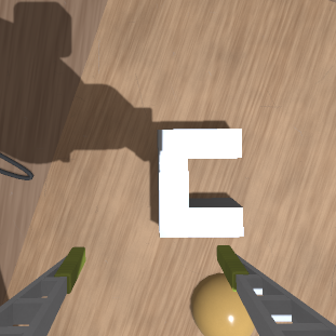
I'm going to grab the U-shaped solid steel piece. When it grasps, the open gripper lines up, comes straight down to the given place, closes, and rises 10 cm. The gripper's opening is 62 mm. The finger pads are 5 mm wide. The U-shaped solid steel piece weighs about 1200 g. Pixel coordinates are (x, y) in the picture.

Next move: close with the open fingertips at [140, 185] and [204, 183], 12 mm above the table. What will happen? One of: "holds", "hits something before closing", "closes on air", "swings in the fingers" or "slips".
holds
